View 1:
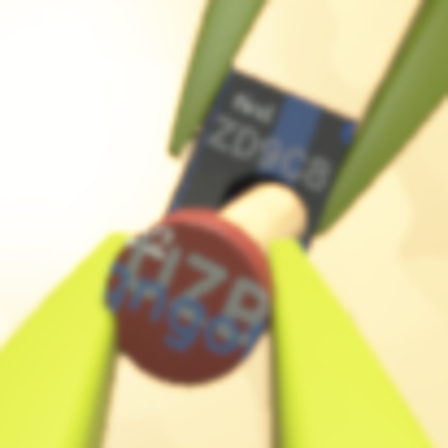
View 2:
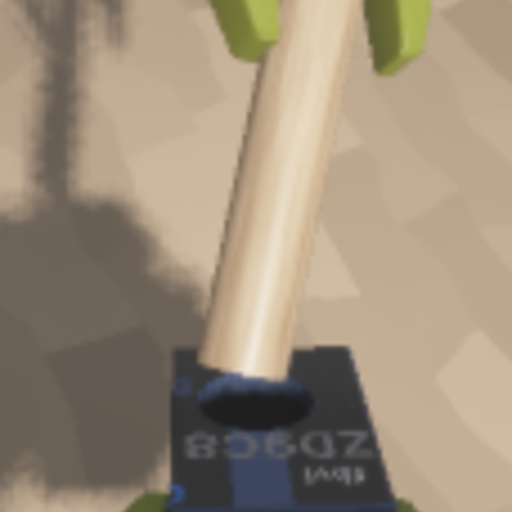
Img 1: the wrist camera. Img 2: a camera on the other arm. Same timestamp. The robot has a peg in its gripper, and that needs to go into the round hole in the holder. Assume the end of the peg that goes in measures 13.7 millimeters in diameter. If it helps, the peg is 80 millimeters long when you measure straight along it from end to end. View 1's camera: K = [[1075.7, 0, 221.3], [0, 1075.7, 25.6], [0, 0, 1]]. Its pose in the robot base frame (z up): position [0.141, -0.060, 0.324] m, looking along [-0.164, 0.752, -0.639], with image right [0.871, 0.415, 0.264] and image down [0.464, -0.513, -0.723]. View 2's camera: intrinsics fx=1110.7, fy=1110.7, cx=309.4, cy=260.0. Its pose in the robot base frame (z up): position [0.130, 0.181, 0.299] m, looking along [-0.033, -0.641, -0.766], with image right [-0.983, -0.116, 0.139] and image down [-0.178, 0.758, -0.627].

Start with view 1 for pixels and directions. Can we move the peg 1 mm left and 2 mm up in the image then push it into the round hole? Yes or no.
No. Tilt the peg's rear end 19 degrees right and 17 degrees up in the image, pivoting on its tip. Then make that move, and push it straight in.
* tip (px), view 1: [271, 221]
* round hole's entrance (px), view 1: [260, 212]
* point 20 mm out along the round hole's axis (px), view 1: [280, 193]
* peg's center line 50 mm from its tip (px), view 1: [225, 263]
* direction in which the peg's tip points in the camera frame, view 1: [0.19, 0.04, 0.98]
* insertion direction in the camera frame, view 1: [-0.16, 0.34, 0.93]
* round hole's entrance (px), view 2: [255, 400]
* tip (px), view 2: [241, 370]
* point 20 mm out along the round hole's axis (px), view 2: [259, 279]
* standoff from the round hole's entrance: 4 mm
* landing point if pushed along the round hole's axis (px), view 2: [240, 395]
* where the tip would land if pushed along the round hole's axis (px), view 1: [267, 224]

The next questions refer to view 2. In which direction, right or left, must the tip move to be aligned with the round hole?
right

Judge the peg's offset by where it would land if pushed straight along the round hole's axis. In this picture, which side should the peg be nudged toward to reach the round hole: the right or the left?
It should be nudged toward the right.
